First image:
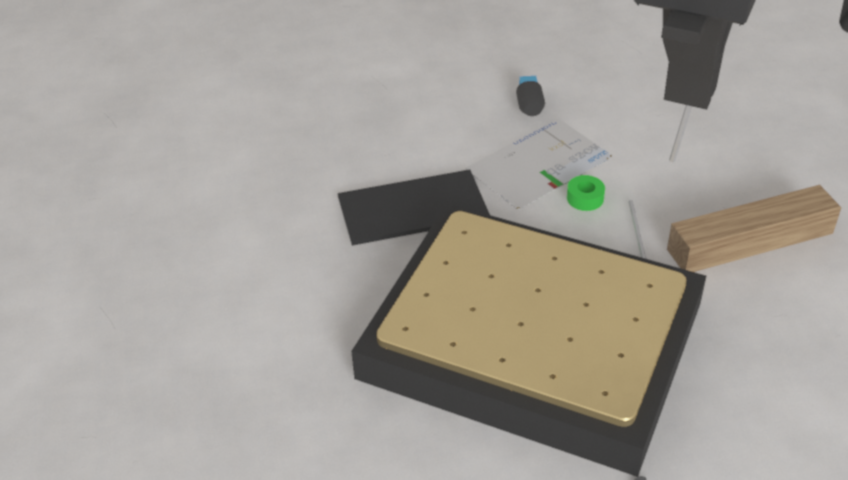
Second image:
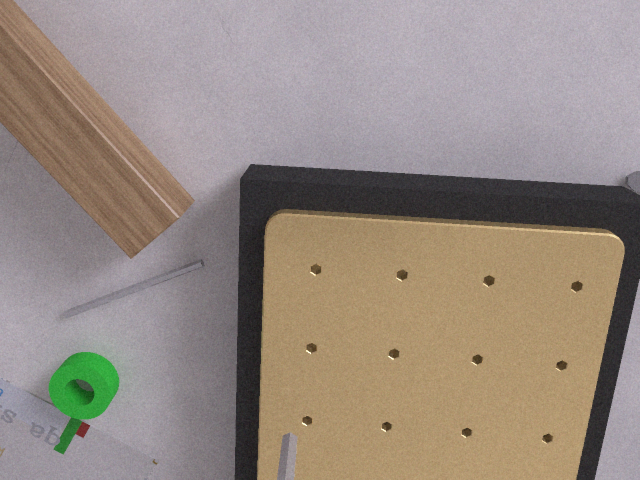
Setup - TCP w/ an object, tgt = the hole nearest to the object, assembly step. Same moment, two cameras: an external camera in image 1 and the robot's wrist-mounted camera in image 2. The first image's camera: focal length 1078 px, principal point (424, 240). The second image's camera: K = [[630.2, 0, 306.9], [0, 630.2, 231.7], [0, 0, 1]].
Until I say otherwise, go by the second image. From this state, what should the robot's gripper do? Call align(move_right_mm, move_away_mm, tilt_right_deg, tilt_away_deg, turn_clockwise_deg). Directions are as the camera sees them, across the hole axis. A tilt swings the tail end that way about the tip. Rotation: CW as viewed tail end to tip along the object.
align(1.3, 0.2, -1, 6, 0)
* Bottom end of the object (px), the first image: (671, 160)
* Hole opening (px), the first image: (649, 285)
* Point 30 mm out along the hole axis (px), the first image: (656, 246)
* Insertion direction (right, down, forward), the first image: [0.03, 0.72, 0.69]
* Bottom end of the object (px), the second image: (289, 439)
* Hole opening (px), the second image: (316, 269)
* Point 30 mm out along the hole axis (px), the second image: (311, 308)
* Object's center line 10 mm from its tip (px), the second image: (286, 470)
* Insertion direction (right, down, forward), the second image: [0.05, -0.30, 0.95]
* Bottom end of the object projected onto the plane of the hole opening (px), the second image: (311, 268)
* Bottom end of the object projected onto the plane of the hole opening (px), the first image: (650, 284)
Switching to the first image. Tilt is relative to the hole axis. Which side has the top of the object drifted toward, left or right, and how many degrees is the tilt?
Right, 6°
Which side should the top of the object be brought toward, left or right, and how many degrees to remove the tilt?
Left, 6°
